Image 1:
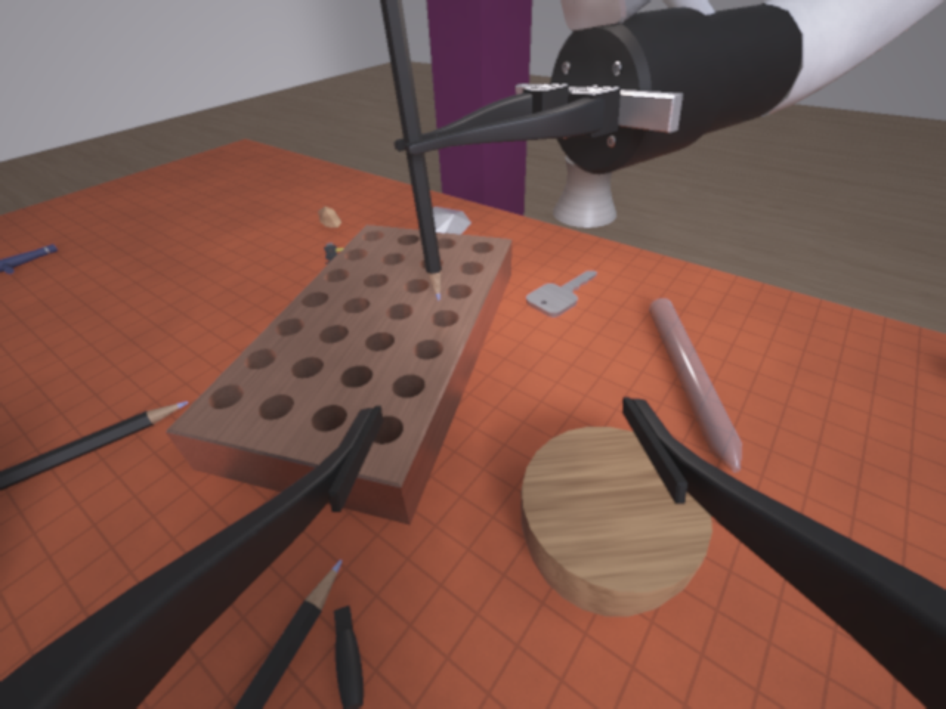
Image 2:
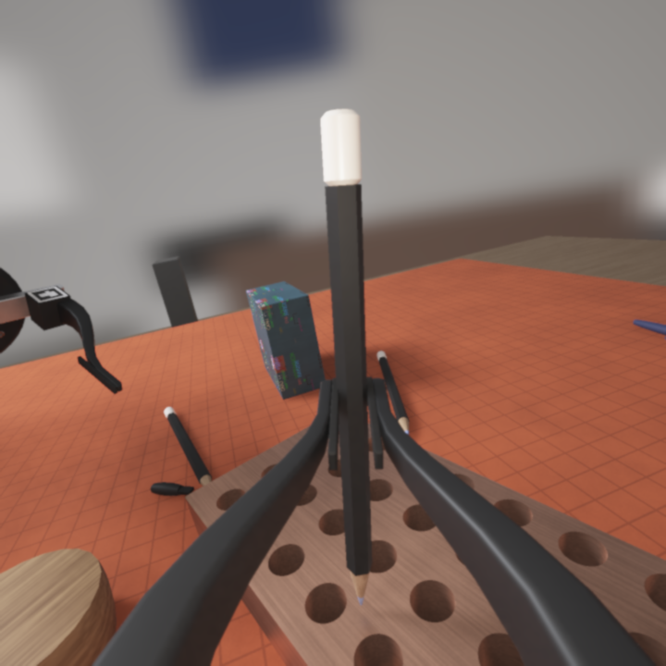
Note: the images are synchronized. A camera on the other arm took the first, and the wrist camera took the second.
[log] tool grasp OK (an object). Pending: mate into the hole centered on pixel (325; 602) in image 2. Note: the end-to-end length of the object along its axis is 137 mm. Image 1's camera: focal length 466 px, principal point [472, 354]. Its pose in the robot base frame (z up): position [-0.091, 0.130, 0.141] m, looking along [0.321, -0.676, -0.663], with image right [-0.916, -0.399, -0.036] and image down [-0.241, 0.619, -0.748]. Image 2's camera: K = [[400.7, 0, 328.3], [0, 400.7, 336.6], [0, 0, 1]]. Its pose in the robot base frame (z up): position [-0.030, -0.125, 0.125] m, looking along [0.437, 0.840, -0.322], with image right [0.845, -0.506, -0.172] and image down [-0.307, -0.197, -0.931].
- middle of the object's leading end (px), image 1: [438, 299]
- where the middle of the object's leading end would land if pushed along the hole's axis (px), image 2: [362, 610]
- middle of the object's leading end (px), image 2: [361, 604]
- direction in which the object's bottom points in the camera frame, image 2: [0.06, 0.94, 0.33]
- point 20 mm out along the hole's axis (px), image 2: [314, 556]
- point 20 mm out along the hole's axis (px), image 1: [441, 283]
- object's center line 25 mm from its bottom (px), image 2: [358, 542]
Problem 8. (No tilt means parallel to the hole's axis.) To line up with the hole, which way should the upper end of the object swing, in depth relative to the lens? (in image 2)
Away from the lens
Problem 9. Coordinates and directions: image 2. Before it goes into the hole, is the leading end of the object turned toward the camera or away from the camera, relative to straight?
away
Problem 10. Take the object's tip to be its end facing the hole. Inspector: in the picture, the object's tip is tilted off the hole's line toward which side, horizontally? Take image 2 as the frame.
Left
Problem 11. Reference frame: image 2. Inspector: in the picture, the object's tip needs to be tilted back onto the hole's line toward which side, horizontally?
Right
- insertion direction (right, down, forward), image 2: [0.17, 0.93, 0.32]
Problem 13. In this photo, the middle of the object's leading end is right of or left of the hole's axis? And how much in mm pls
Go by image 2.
right, 10.9 mm
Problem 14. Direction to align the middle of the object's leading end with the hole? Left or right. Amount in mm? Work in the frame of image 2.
left, 10.9 mm
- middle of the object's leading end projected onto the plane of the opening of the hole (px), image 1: [439, 304]
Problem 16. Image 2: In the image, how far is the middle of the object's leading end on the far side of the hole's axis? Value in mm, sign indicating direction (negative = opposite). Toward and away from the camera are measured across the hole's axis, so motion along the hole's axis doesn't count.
-6.2
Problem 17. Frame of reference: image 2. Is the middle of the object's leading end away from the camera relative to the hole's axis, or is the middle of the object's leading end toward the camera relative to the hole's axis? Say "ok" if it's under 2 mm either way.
toward
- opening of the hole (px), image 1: [444, 318]
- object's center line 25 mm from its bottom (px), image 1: [431, 254]
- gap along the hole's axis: 2.8 mm
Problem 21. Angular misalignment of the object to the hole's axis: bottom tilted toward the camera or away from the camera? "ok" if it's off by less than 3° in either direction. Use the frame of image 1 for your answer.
toward
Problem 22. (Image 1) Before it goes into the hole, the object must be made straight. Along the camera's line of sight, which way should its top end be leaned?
Toward the camera
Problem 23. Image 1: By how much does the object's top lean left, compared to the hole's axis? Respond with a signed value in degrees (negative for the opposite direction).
+3
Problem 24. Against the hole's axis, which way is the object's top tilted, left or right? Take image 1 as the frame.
left
